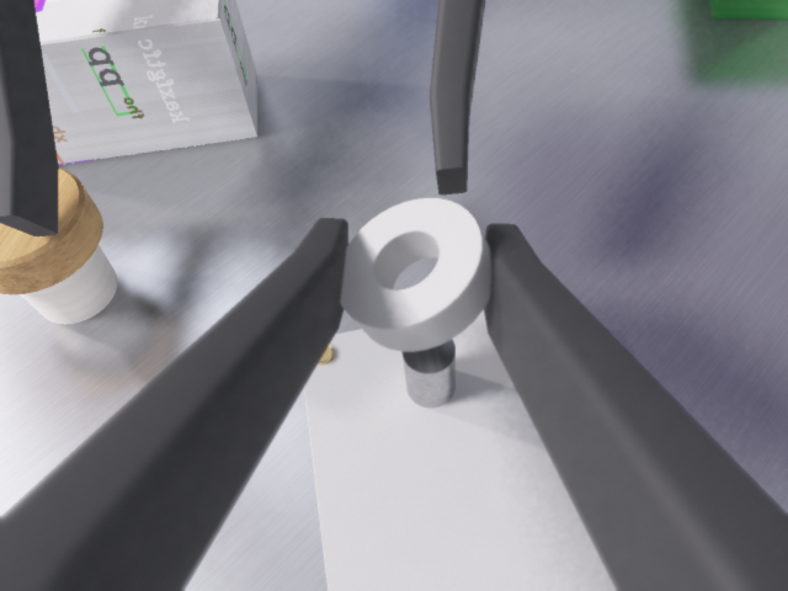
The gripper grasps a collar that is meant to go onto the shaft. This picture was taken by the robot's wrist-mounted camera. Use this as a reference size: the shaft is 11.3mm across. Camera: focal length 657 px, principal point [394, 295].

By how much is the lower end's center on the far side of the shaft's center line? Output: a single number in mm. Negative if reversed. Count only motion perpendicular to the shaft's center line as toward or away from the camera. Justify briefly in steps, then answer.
Lower end at [423, 285], shaft at [428, 349]
Gap along the axis ≈ 20.9 mm
Pushed straight on, it lands at [427, 343]
Its miss has a component of 6.4 px farther from the camera
Scale that way ≈ 4.13 px/mm
Offset = 6.4 / 4.13 = 1.5 mm
Final answer: 1.5
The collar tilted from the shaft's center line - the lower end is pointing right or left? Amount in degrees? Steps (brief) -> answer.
Lower end at [423, 285]
10 mm back along its center line: [402, 254]
If it were straight, that would be at [421, 252]
The difference has a component of 19.9 px left
At about 5.81 px/mm, that's 19.9 / 5.81 = 3.4 mm
Its rear end leans asin(3.4 / 10) = 20° that way, so its lower end points right
Final answer: 20° right
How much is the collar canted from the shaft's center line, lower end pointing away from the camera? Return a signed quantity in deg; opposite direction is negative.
-1
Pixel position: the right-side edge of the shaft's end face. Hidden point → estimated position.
[455, 348]
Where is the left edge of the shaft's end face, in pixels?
[401, 351]
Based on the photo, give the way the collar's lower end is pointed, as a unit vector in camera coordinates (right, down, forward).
[0.41, 0.53, 0.74]
